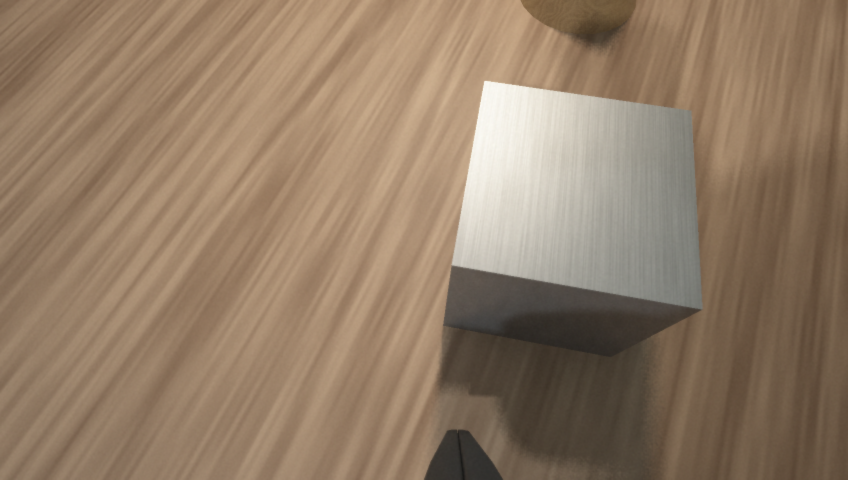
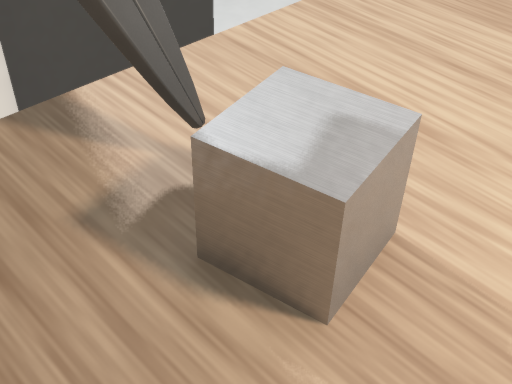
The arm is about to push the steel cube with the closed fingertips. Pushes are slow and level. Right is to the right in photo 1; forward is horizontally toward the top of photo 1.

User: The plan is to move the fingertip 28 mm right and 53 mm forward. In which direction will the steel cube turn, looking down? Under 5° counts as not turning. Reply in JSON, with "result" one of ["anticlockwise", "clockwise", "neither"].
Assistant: {"result": "neither"}

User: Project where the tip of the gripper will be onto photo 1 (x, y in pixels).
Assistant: (530, 272)

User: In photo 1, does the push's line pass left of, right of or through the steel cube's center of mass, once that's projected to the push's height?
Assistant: Through it

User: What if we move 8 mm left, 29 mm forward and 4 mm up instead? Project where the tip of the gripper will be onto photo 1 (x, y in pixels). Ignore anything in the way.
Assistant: (430, 337)

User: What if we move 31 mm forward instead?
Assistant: (454, 335)
